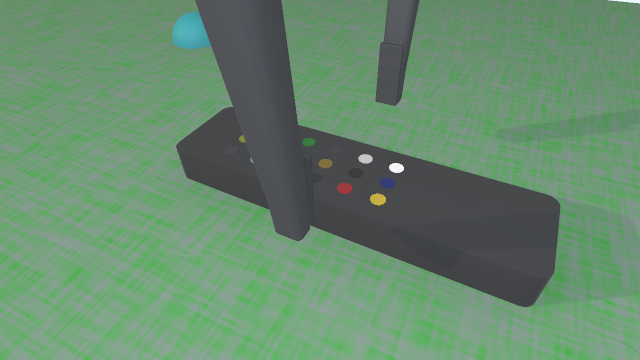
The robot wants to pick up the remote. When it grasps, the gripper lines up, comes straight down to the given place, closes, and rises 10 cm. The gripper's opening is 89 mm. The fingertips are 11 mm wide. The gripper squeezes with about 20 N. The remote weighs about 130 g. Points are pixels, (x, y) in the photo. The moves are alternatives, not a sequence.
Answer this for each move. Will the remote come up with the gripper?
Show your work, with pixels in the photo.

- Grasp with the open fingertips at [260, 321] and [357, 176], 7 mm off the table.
Way in: a finger hits the remote at [368, 160].
Answer: No

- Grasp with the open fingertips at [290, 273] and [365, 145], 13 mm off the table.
Way in: clear.
The fingers overlap it by 7 mm from their tips.
Width at the pads: 47 mm
Once gripped, the pads press on it head-on.
Weight: about 130 g
Center of mass: [347, 185], 1 mm horizontally from the middle of where it's gripped
The pads can hold that.
Answer: Yes

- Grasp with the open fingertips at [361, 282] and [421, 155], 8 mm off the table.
Way in: clear.
The fingers overlap it by 12 mm from their tips.
Width at the pads: 47 mm
Once gripped, the pads press on it head-on.
Weight: about 130 g
Center of mass: [347, 185], 26 mm horizontally from the middle of where it's gripped
The pads can hold that.
Answer: Yes

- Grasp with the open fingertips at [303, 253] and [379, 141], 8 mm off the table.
Way in: clear.
The fingers overlap it by 12 mm from their tips.
Width at the pads: 47 mm
Once gripped, the pads press on it head-on.
Weight: about 130 g
Center of mass: [347, 185], 1 mm horizontally from the middle of where it's gripped
The pads can hold that.
Answer: Yes

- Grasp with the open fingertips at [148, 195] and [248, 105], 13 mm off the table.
Way in: clear.
The fingers overlap it by 6 mm from their tips.
Width at the pads: 47 mm
Once gripped, the pads press on it head-on.
Weight: about 130 g
Center of mass: [347, 185], 83 mm horizontally from the middle of where it's gripped
The pads can hold that.
Answer: Yes

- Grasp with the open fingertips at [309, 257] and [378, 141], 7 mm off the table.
Way in: clear.
The fingers overlap it by 12 mm from their tips.
Width at the pads: 47 mm
Once gripped, the pads press on it head-on.
Weight: about 130 g
Center of mass: [347, 185], 2 mm horizontally from the middle of where it's gripped
The pads can hold that.
Answer: Yes

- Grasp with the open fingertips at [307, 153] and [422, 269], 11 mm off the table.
Way in: a finger hits the remote at [315, 138].
Answer: No

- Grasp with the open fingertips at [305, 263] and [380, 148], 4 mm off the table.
Way in: clear.
The fingers overlap it by 15 mm from their tips.
Width at the pads: 47 mm
Once gripped, the pads press on it head-on.
Weight: about 130 g
Center of mass: [347, 185], 3 mm horizontally from the middle of where it's gripped
The pads can hold that.
Answer: Yes
